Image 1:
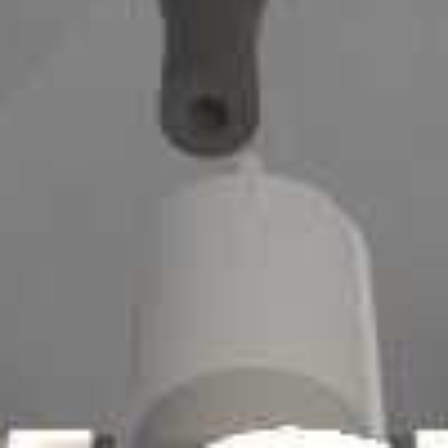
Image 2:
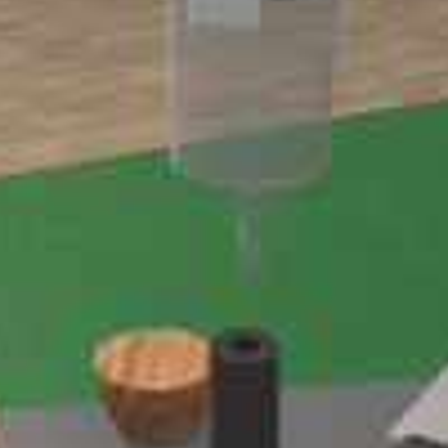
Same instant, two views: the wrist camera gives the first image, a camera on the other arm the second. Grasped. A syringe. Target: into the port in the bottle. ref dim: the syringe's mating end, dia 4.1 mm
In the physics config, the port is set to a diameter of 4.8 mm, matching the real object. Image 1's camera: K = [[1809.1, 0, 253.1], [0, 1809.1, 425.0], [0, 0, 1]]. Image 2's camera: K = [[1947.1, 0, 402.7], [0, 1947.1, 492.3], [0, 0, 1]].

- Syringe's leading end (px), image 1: [247, 168]
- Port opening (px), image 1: [208, 116]
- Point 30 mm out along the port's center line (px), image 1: [204, 282]
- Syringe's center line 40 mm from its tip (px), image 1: [251, 421]
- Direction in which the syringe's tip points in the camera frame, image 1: [-0.01, -0.66, 0.75]
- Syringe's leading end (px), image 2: [250, 271]
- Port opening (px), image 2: [244, 345]
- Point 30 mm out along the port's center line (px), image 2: [245, 161]
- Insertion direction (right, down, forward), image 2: [-0.05, 0.83, 0.55]
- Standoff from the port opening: 1.04 cm
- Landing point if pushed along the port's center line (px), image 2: [250, 332]
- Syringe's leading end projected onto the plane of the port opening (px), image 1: [247, 115]
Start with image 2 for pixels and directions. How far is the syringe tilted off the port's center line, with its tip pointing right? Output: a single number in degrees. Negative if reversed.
-0.1
